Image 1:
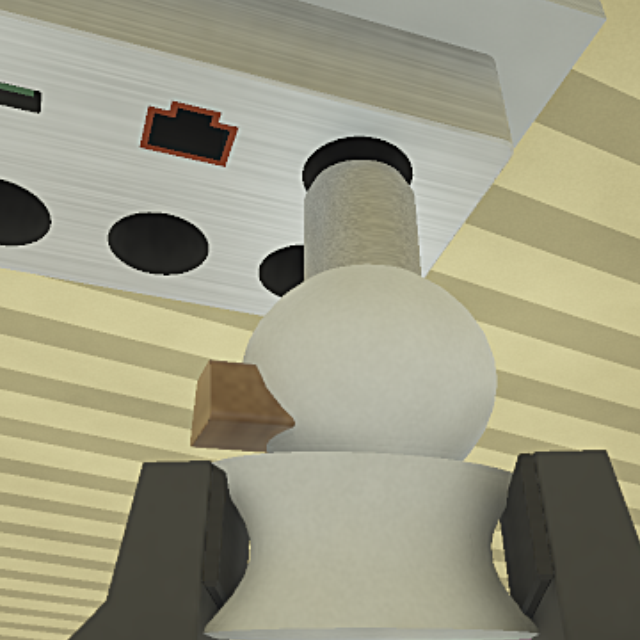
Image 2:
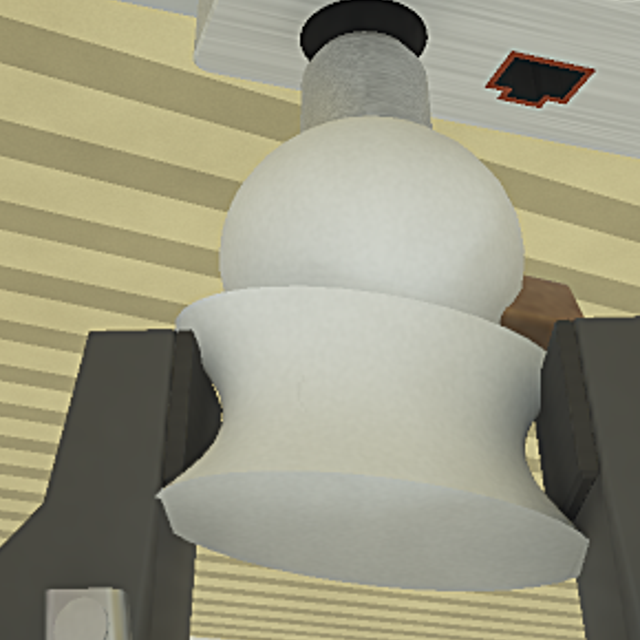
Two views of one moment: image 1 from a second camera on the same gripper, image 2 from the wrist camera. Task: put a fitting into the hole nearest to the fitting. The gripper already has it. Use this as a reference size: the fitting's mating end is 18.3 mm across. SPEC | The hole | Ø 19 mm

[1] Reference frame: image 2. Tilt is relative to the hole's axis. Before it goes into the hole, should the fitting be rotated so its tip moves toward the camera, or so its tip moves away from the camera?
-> It should be rotated so its tip moves toward the camera.
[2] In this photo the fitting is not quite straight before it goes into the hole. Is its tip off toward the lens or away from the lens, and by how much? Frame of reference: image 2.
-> Away from the lens, 9°
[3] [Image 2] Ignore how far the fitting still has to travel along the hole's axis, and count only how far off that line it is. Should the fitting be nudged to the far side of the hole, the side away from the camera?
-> No
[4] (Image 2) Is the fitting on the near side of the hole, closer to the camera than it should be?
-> No
